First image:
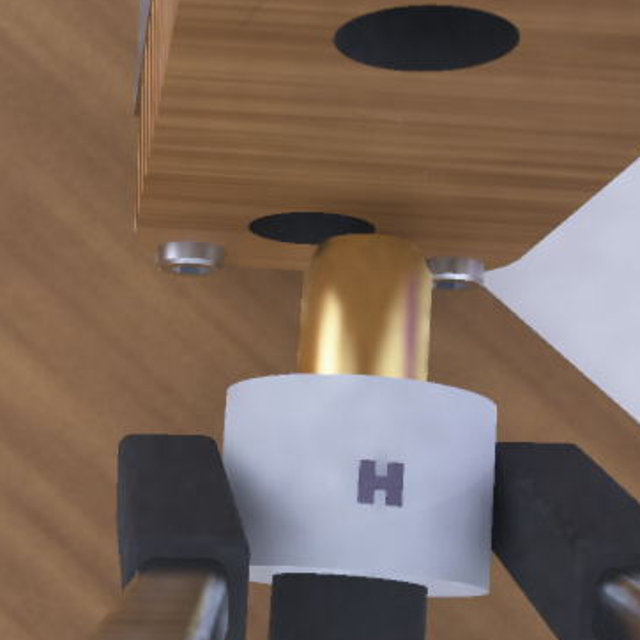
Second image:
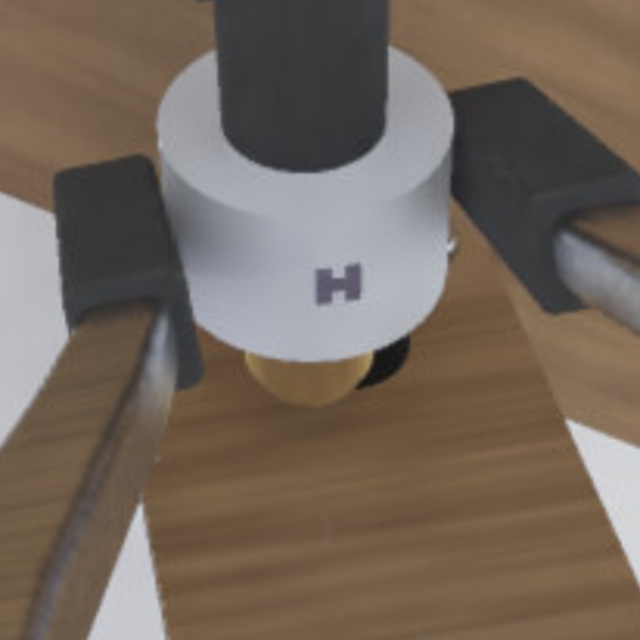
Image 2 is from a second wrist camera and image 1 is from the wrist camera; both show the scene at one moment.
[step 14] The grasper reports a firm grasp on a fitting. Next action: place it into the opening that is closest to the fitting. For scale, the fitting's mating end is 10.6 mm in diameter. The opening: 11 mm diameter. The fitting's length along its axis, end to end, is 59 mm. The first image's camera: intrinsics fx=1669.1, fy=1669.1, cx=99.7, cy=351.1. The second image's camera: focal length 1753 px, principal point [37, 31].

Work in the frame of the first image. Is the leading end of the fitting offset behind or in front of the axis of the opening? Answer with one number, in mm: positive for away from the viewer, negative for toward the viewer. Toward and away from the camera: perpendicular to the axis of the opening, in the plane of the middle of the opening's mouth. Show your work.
The first image: tip at [369, 248], opening at [311, 228]
The second image: tip at [308, 368], opening at [346, 342]
Let g be the gap along the axis, d the offset away from the first image's camera, and s the offset to the right in the first image
s ≈ 4.9 mm
In the first image it looks 1.5 mm out along the axis: 0.97 g + 0.25 d = 1.5
In the second image it looks -2.1 mm out along the axis: 0.69 g + 0.68 d - 0.25 s = -2.1
Solving: g = 2.5 mm, d = -3.9 mm
Answer: -3.9
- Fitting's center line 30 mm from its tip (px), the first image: [347, 609]
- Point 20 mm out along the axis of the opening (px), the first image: [303, 458]
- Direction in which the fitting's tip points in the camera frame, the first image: [0.09, -0.97, 0.21]
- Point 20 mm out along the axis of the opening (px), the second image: [335, 170]
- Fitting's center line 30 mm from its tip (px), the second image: [302, 95]
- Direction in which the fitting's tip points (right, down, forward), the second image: [0.11, 0.79, 0.60]
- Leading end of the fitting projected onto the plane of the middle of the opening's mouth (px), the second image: [310, 389]
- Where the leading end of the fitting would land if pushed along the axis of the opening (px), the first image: [370, 218]
